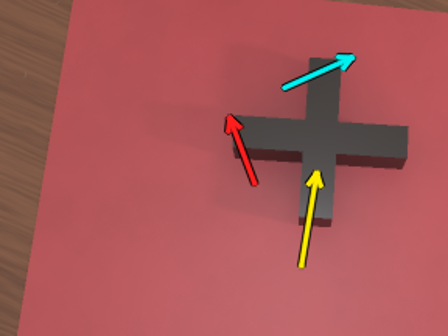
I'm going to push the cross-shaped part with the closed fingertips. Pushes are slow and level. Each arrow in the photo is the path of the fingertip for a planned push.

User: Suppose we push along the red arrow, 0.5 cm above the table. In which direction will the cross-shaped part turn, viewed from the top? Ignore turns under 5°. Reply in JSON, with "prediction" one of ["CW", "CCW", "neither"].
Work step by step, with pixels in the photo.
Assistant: The push goes from (254, 183) to (229, 117).
In the photo, it goes mostly up.
The center of mass is at (320, 142). Projected to the push's height, it's at (319, 146).
The push's line passes left of the center of mass.
Pushing up, left of the center of mass, turns it clockwise.
Answer: {"prediction": "CW"}
